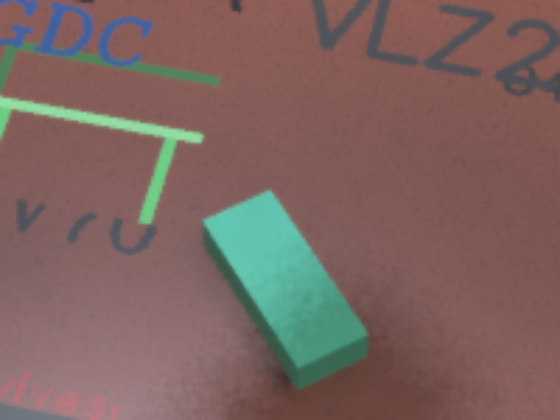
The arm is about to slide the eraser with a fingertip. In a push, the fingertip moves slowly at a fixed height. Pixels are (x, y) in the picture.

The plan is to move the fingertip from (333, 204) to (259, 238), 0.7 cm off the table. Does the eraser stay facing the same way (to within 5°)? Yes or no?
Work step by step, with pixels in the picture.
In the picture, it goes mostly left.
The center of mass is at (283, 288).
The push's line passes above the center of mass.
Pushing left, above the center of mass, turns it counterclockwise.
Answer: No
